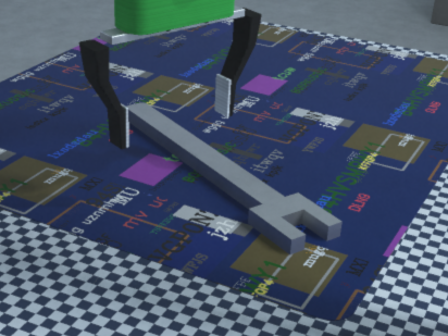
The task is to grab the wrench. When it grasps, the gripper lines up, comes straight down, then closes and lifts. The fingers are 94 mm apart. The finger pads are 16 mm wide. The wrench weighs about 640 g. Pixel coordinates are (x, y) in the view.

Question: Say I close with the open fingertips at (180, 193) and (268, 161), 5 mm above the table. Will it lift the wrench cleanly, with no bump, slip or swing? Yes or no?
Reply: Yes
